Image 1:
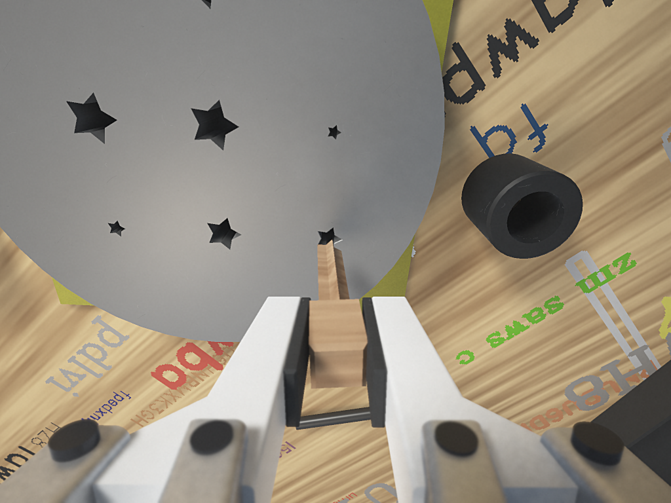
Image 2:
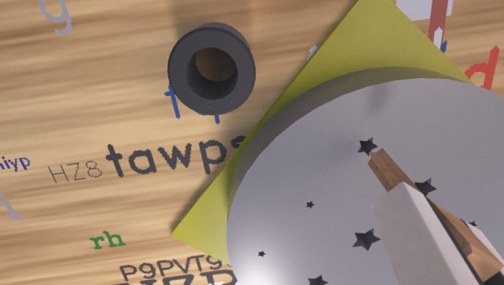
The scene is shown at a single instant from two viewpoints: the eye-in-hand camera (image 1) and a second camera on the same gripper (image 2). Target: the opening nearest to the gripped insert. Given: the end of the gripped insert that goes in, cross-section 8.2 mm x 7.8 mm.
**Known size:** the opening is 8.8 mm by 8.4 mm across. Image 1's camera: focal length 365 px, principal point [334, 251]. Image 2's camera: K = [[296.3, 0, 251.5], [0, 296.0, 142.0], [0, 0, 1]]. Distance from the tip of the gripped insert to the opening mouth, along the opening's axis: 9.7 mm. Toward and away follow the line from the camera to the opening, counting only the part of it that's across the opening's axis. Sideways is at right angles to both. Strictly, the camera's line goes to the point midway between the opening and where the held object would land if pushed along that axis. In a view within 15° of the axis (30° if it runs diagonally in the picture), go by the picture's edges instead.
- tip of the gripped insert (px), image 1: [328, 251]
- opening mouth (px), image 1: [328, 239]
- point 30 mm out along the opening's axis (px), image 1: [326, 283]
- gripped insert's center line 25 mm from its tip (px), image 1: [331, 290]
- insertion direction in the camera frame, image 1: [0.00, -0.44, 0.90]
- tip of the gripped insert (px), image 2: [377, 157]
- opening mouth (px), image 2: [367, 146]
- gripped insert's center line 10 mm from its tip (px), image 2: [387, 170]
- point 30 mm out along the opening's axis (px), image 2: [404, 186]
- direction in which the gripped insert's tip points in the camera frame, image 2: [0.02, -0.42, 0.91]
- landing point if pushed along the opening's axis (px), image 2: [367, 146]
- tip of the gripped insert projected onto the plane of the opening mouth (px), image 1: [328, 239]
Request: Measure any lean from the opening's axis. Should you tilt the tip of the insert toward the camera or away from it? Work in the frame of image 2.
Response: toward
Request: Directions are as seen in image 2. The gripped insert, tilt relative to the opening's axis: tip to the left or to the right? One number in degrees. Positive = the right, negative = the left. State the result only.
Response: 2.4
